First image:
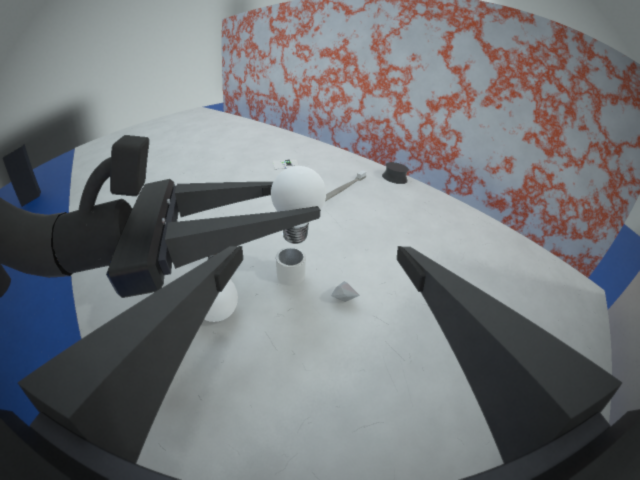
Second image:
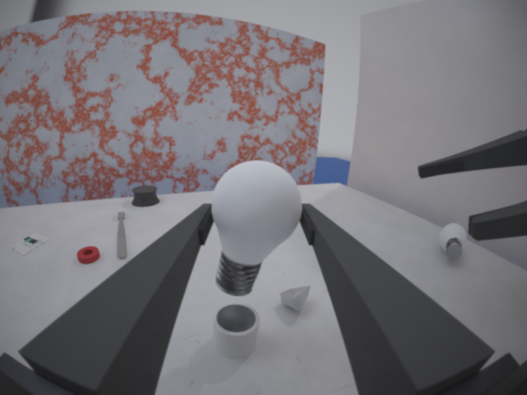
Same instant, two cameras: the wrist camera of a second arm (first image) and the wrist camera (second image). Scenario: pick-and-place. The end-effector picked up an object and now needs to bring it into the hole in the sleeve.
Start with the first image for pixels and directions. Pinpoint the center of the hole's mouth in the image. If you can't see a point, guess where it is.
(290, 256)
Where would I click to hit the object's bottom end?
(295, 235)
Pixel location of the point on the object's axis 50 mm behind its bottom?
(298, 198)
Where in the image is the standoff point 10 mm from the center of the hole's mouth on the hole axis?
(290, 249)
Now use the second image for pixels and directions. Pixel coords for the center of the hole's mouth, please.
(236, 317)
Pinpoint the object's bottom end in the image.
(234, 283)
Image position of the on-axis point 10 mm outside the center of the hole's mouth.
(236, 307)
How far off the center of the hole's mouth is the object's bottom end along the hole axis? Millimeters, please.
27.0 mm
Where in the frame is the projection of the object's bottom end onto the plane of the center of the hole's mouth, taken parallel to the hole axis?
(233, 312)
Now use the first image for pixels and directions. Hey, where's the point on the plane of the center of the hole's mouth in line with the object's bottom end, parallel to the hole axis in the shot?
(294, 254)
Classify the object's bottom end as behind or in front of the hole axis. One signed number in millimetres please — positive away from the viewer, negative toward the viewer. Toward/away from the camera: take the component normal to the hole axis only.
3.5
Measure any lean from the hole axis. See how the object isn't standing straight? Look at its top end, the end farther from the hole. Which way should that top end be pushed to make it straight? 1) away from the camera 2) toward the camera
1
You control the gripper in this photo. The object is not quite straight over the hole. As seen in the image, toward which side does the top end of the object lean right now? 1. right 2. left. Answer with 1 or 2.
1
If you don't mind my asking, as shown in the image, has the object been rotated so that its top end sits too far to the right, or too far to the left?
Its top end sits 2.4° too far to the right.
